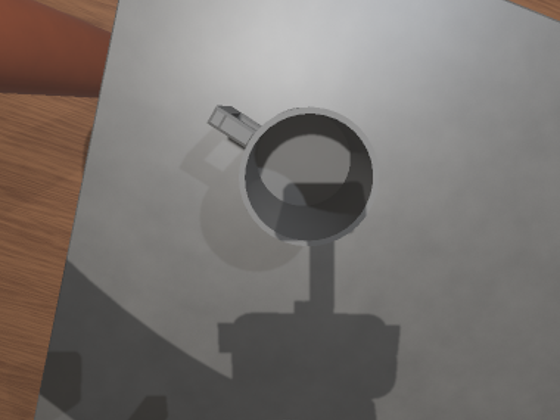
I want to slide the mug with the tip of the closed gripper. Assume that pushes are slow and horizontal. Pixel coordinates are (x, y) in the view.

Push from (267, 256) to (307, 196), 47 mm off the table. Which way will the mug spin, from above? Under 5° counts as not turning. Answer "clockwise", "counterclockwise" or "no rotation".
counterclockwise
